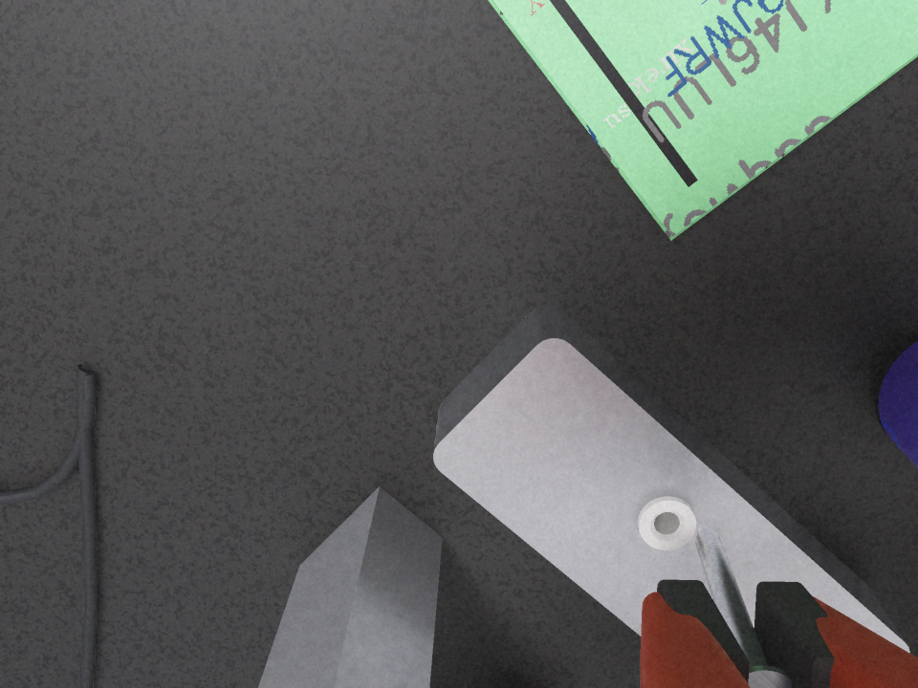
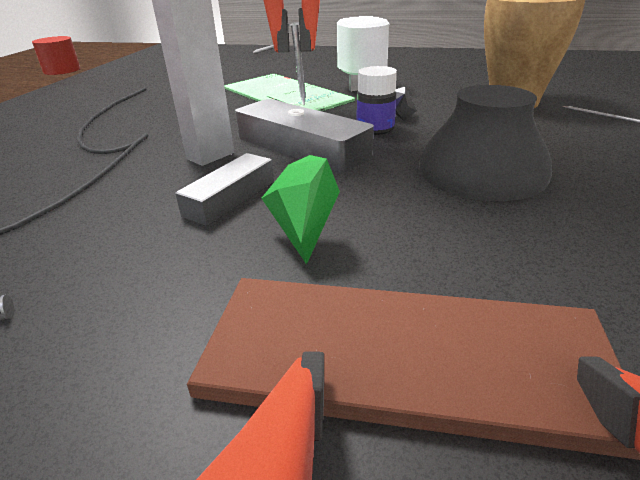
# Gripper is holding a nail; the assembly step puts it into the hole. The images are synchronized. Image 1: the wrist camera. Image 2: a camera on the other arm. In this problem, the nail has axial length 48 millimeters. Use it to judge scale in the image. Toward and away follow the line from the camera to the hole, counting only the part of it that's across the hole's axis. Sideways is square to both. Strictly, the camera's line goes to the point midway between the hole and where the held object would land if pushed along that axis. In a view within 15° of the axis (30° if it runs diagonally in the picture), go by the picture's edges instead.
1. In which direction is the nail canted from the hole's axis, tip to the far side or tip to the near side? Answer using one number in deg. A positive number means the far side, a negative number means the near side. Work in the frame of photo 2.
-4
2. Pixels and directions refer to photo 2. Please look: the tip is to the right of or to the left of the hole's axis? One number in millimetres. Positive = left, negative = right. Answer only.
-5
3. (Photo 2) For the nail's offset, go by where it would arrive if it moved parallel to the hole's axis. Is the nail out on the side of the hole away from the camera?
Yes
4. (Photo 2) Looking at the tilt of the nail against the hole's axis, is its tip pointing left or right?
Right
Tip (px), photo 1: [702, 525]
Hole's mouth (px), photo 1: [667, 525]
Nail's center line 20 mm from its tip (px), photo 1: [723, 585]
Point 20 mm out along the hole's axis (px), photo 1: [691, 593]
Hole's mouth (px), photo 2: [296, 111]
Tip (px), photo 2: [304, 105]
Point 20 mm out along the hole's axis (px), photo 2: [294, 78]
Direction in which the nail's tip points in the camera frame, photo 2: [0.10, 0.86, 0.50]
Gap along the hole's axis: 3 mm
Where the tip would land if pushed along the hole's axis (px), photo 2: [304, 110]
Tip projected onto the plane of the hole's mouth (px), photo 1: [698, 516]
